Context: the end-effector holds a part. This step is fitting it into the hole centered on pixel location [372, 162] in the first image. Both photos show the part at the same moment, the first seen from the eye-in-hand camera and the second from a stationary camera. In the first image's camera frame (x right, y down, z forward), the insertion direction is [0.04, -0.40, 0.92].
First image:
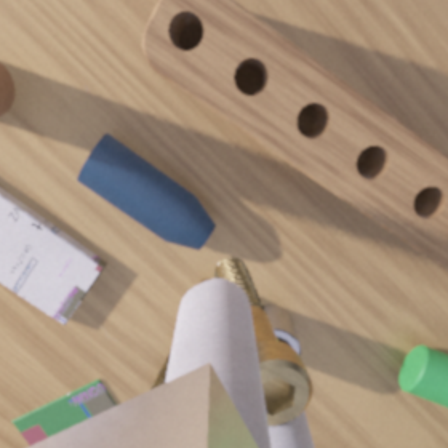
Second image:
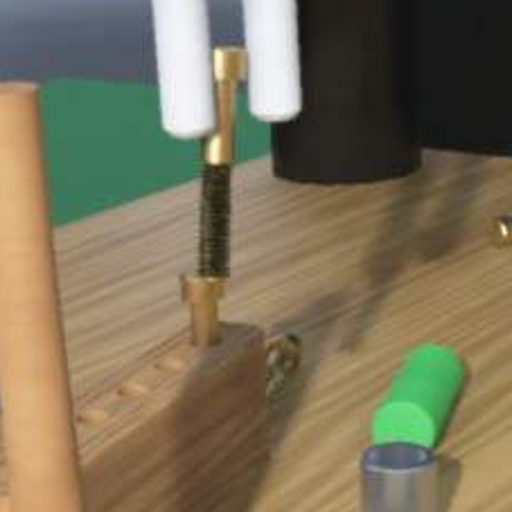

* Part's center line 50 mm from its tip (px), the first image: (272, 390)
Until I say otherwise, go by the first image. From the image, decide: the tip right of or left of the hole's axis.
Left
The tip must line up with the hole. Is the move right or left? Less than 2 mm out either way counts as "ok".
Right
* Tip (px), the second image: (213, 277)
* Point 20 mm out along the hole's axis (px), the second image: (128, 318)
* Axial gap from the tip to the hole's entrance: 40.7 mm
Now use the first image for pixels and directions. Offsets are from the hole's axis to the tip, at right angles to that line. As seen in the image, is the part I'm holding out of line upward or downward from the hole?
downward
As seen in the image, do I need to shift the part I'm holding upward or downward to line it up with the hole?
upward
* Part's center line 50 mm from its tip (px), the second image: (219, 56)
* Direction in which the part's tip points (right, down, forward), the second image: [-0.02, 0.97, 0.25]
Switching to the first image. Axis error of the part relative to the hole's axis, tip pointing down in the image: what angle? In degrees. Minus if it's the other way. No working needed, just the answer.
-5
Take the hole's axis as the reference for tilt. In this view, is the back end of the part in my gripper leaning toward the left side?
No
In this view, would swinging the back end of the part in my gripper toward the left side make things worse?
No
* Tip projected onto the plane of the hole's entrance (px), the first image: (232, 233)
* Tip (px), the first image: (231, 272)
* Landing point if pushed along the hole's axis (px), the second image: (222, 439)
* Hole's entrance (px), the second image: (134, 390)
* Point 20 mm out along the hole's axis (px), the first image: (389, 171)
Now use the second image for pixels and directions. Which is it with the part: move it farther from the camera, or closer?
Move it farther from the camera, 37.7 mm.
